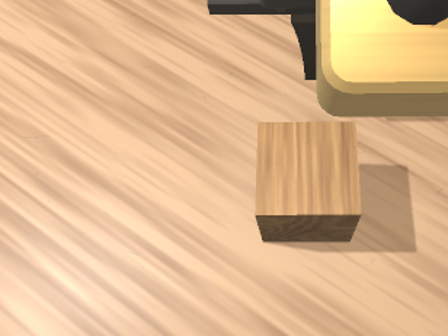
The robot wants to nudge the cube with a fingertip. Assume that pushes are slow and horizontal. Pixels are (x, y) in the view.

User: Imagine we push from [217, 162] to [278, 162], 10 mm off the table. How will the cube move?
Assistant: It slides, and turns clockwise by about 15° (seen from above).
